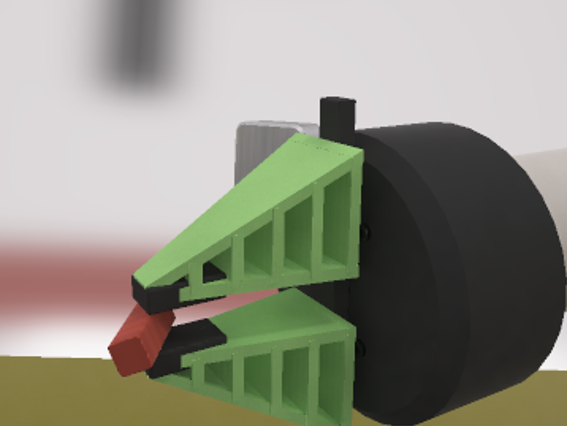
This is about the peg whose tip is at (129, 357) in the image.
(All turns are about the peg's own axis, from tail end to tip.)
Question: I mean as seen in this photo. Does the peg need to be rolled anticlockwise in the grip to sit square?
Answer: No
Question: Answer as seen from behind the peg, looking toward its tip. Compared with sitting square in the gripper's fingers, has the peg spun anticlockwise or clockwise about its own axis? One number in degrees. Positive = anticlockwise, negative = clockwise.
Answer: -23.2
